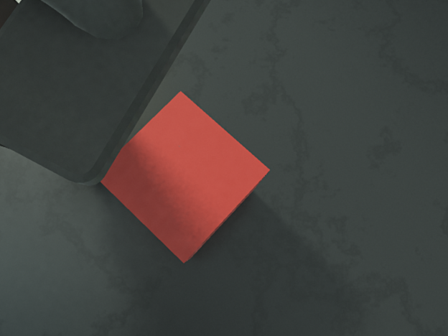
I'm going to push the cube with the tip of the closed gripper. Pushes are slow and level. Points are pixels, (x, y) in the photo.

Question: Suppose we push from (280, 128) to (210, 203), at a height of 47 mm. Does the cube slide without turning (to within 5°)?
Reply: No
